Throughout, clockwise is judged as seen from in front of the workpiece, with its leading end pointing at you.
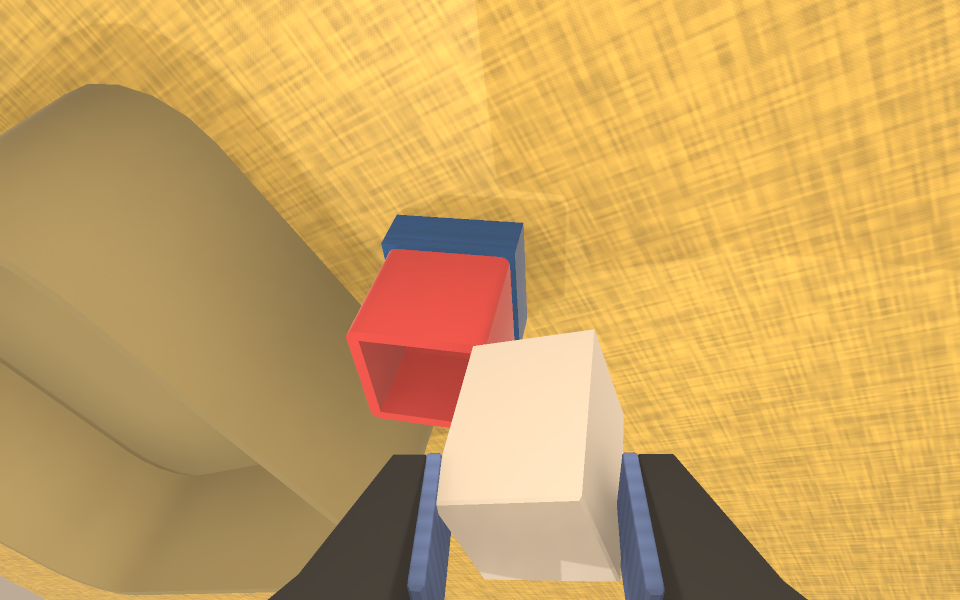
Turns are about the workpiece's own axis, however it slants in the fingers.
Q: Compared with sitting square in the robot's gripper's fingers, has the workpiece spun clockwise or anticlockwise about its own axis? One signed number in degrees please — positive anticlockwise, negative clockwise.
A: -17
